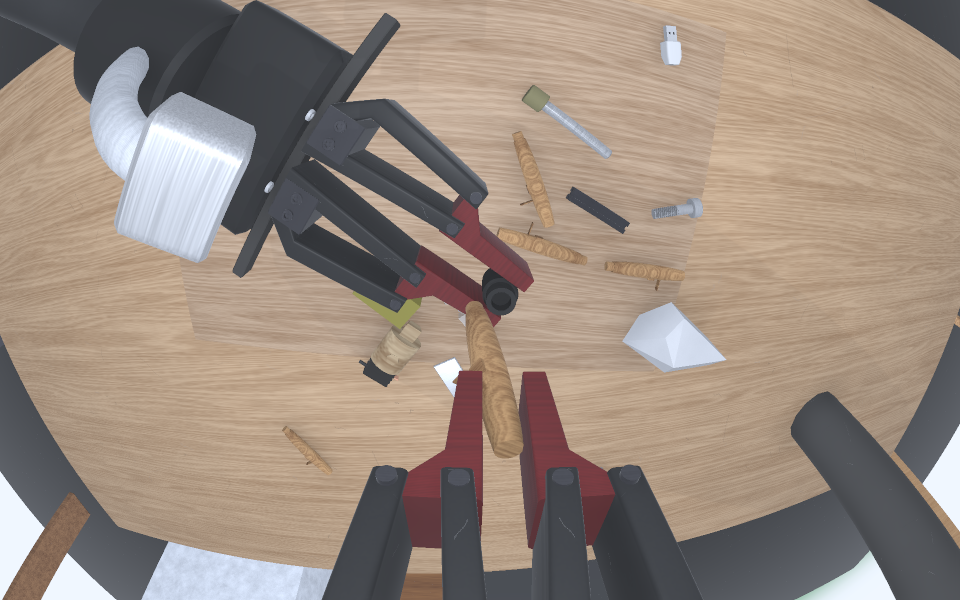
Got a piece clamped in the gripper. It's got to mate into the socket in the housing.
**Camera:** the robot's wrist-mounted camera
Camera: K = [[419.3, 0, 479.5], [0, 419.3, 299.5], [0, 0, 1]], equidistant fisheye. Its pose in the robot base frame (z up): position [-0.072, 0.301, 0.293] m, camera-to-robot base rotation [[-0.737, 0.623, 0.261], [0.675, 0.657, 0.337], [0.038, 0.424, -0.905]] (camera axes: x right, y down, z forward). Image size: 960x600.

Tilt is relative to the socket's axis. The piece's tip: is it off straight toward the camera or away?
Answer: Toward, by 9.1°.
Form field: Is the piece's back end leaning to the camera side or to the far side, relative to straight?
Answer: The back end leans 9.1° to the far side.
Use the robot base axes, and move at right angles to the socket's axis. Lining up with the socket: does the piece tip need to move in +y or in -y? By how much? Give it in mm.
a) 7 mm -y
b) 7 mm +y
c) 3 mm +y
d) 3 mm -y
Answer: b
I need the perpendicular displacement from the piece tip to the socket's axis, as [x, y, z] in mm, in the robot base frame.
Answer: [-8.4, 7.1, 0.4]
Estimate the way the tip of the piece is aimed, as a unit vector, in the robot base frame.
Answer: [-0.01, -0.17, -0.99]
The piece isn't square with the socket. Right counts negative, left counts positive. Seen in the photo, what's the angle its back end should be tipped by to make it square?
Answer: 8.0°
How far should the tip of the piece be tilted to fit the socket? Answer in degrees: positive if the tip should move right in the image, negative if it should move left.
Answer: +8.0°
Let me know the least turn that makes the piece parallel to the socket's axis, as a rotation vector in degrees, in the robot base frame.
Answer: [12, 0, 0]
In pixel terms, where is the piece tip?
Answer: (474, 308)
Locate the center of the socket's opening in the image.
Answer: (501, 301)
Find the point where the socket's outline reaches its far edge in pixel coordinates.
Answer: (501, 310)
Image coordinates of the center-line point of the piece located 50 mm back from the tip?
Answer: (496, 398)
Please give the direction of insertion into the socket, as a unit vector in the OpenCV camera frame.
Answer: [0.00, -0.41, 0.91]
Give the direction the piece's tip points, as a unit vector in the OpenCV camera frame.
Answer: [-0.15, -0.54, 0.83]
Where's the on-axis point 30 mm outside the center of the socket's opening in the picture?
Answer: (505, 337)
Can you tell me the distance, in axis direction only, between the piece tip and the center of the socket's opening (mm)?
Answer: 5 mm
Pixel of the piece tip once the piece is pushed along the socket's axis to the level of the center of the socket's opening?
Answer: (474, 302)
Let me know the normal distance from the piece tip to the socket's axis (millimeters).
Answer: 11 mm
